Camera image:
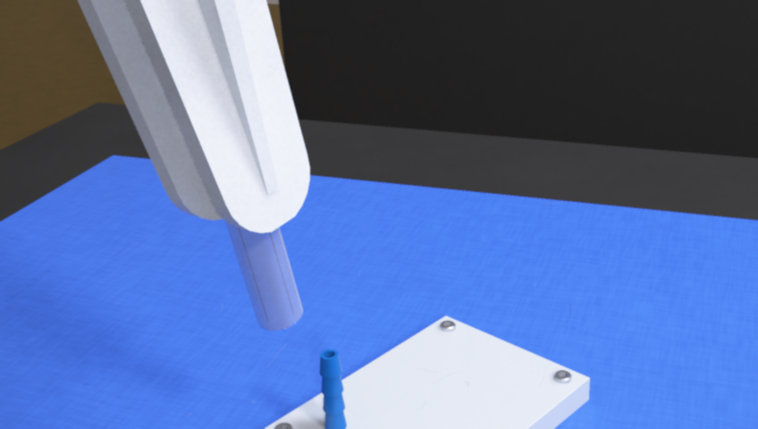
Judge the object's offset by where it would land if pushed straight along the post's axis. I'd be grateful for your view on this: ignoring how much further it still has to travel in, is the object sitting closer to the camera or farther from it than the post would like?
closer

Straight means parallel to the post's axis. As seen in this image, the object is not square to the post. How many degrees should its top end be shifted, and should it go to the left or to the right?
8 degrees, to the right

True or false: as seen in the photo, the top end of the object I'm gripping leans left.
True

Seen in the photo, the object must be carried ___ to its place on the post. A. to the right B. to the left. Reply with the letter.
A

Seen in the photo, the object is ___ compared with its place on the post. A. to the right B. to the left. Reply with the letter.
B

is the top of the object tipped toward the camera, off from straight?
yes
